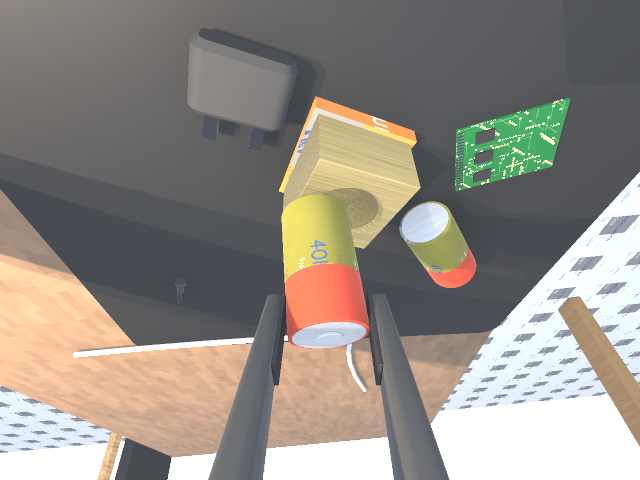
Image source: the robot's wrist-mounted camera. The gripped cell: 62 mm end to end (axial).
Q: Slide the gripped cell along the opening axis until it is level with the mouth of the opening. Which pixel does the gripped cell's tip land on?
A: x=314, y=207
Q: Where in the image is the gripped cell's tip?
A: x=314, y=216
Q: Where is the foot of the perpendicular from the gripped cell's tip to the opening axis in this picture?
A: x=345, y=222
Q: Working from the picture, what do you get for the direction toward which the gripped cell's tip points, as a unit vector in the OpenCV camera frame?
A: [-0.10, -0.82, 0.56]
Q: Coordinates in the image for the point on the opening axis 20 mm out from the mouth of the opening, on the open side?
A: x=347, y=246
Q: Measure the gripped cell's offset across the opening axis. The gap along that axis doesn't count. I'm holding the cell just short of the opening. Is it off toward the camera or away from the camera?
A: It's off toward the camera.
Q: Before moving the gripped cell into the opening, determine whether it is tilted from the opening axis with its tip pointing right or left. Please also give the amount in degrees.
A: left, 5 deg
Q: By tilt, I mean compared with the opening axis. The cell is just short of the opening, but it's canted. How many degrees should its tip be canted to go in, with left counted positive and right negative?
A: -5°
